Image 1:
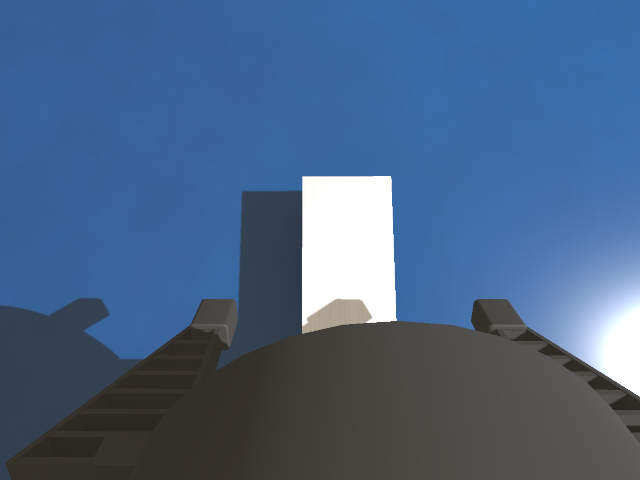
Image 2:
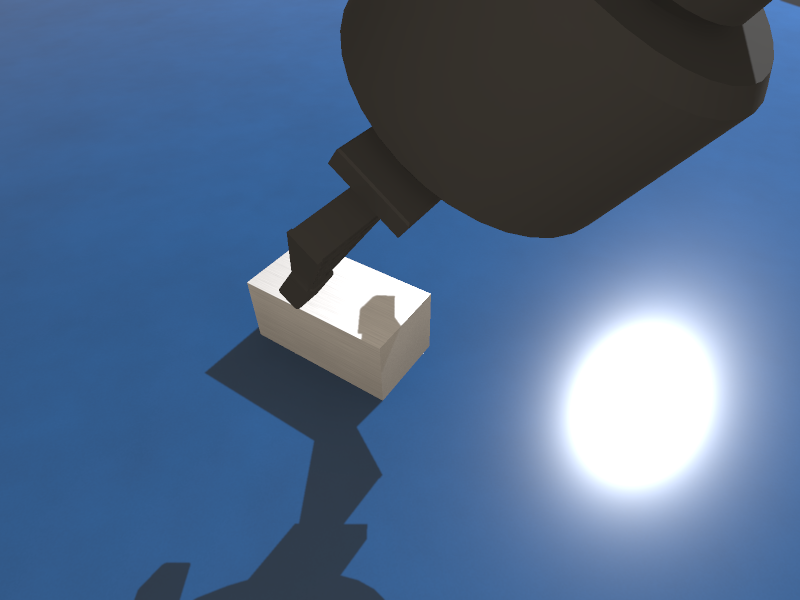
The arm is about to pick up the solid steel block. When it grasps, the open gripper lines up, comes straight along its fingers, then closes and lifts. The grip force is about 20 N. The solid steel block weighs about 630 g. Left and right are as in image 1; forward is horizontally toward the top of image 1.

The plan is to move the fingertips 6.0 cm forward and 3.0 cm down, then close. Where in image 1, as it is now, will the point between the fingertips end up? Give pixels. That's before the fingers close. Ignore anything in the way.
(347, 159)

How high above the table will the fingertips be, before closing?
4.2 cm

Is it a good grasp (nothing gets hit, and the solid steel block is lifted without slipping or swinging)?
No

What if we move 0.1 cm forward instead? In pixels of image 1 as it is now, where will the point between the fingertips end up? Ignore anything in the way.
(354, 307)

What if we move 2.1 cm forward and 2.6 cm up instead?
(360, 224)
